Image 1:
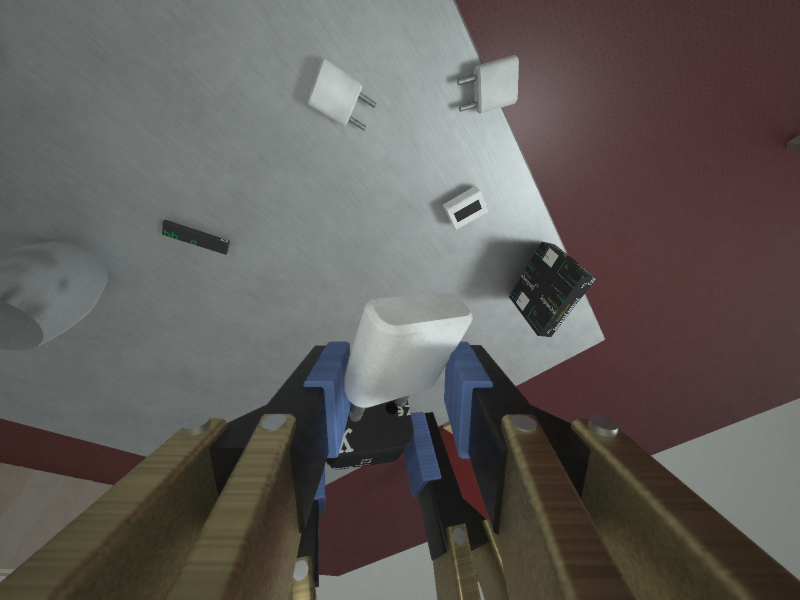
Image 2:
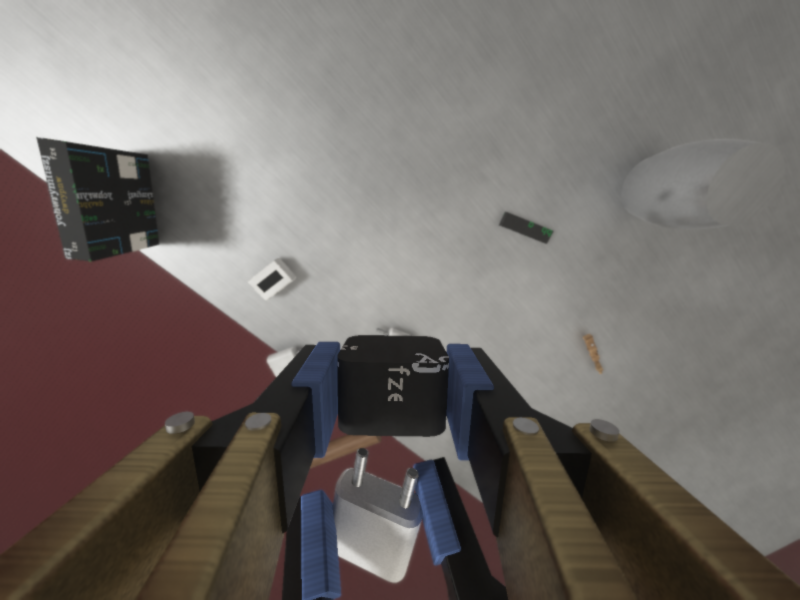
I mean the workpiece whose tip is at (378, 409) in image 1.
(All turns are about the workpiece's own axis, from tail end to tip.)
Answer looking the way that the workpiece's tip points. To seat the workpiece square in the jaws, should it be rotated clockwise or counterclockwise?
clockwise
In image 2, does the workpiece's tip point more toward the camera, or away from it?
toward
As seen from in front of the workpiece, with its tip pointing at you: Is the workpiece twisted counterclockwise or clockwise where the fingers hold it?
clockwise
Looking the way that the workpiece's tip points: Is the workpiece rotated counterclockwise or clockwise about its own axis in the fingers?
counterclockwise
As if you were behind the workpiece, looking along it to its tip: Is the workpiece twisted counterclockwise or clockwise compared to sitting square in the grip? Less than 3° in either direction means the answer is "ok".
counterclockwise
